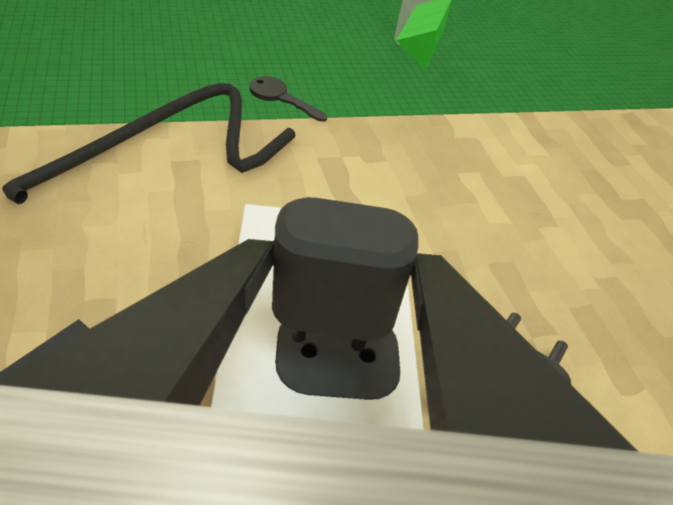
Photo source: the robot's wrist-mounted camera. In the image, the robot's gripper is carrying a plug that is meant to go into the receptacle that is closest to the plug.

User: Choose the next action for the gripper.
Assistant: Roll the plug 6° anticlockwise, as seen from its tail end. Move the plug 4.0 mm to the right. Then guide it straight in.

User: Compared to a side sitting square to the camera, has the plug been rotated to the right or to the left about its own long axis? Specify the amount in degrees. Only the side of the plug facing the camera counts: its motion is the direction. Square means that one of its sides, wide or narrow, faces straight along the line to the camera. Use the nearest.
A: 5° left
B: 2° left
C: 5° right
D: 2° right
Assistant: D

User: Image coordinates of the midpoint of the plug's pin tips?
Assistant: x=328, y=342

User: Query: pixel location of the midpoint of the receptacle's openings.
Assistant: x=338, y=352

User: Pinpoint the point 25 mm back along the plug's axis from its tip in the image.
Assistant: x=336, y=293

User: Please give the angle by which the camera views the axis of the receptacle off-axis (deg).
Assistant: 34

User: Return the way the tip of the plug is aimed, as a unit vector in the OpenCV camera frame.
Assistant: [-0.10, 0.67, 0.73]

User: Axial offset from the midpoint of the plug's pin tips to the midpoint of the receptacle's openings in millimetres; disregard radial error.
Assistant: 4.3 mm

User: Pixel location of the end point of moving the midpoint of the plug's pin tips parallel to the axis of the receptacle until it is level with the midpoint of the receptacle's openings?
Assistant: x=326, y=349

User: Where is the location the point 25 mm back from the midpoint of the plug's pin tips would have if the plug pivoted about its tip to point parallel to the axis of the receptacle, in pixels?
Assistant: x=339, y=292

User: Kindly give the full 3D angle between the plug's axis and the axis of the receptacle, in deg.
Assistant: 2
